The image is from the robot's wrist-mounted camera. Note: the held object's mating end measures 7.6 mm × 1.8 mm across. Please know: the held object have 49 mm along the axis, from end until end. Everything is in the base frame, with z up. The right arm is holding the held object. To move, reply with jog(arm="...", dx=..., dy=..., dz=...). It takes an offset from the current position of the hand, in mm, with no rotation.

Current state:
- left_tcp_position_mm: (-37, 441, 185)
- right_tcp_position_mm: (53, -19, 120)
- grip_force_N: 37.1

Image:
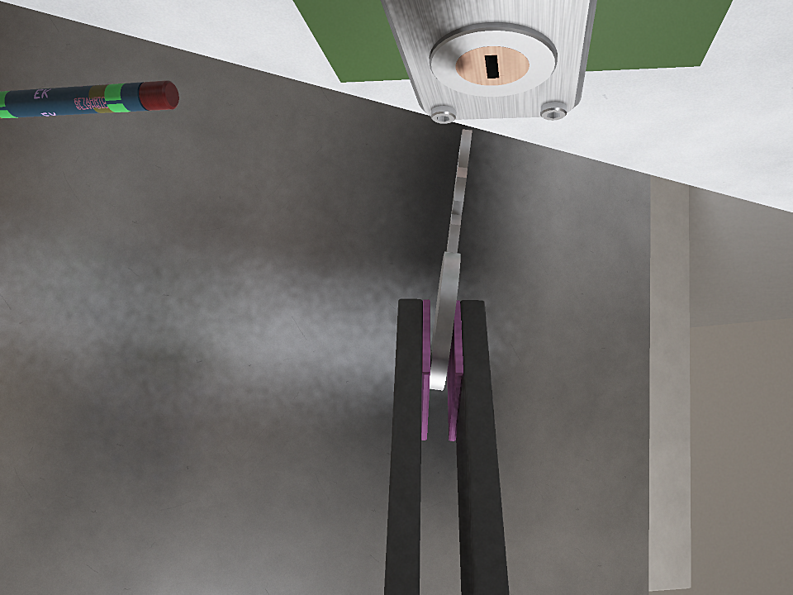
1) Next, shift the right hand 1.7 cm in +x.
jog(arm="right", dx=17, dy=0, dz=0)
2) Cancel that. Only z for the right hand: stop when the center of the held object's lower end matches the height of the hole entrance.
jog(arm="right", dx=0, dy=0, dz=-11)
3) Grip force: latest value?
37.1 N
